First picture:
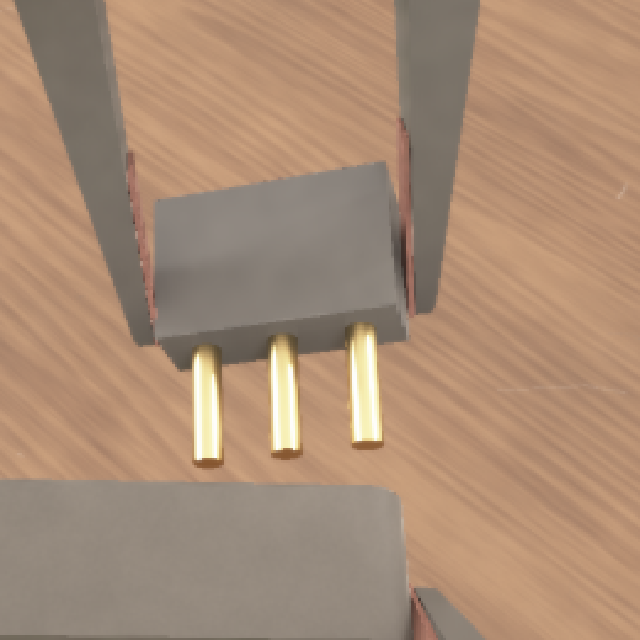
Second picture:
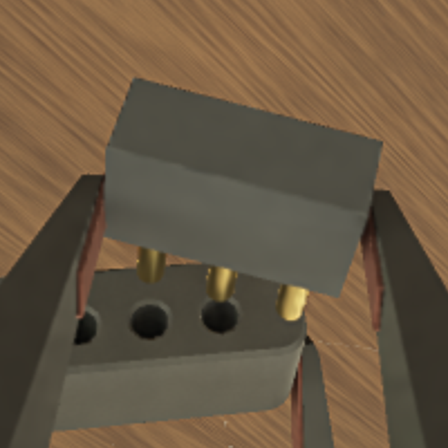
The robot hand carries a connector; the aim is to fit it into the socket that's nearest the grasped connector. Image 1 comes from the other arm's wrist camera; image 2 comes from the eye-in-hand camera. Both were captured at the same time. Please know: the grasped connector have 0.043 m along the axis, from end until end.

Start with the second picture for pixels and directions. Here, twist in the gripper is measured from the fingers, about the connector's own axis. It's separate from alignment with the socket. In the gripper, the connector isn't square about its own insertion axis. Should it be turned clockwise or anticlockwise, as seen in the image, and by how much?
anticlockwise, 11°
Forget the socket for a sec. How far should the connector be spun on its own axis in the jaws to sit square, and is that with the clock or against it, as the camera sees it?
11 degrees against the clock
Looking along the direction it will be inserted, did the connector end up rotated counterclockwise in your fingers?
No
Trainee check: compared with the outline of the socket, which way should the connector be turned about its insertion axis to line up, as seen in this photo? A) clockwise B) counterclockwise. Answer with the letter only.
B
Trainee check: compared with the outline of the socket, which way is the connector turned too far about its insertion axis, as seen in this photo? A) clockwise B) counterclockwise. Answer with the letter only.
A
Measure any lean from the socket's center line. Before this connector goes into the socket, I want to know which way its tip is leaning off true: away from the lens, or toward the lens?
Away from the lens
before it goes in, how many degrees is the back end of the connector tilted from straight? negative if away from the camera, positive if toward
+3°
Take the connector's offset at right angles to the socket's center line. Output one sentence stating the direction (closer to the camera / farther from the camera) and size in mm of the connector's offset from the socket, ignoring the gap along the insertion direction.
The connector is 2.7 mm farther from the camera.
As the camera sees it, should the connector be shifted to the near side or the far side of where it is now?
the near side
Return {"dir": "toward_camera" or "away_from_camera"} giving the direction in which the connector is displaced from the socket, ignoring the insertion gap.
{"dir": "away_from_camera"}
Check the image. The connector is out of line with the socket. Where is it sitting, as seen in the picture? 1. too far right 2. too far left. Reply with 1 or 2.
1
